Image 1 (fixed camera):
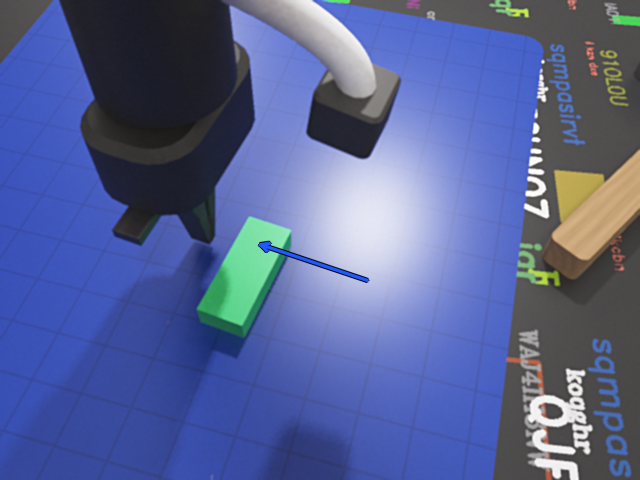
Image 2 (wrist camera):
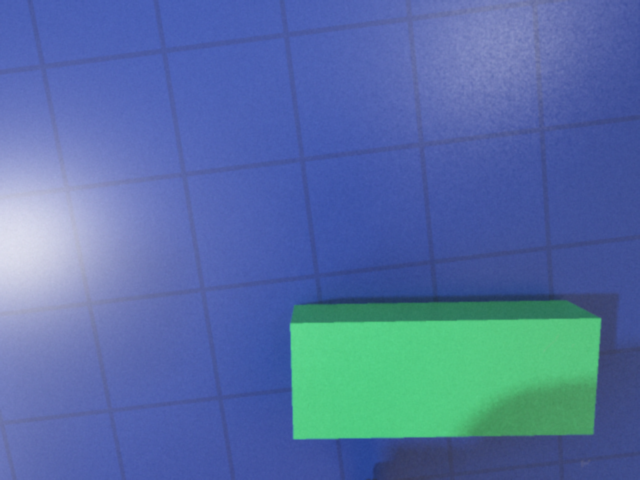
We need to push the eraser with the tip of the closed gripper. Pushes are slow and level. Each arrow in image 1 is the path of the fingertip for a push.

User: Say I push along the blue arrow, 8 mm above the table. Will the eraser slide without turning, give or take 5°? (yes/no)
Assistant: no
